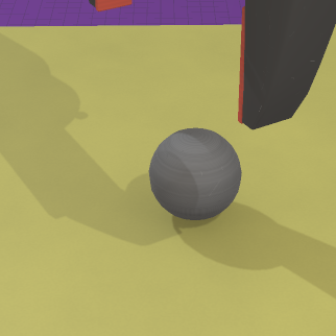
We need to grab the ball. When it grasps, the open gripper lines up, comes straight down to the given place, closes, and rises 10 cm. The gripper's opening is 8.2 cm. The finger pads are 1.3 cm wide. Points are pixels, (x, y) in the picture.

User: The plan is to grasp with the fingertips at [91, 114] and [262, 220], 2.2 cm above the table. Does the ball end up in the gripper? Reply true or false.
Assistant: false
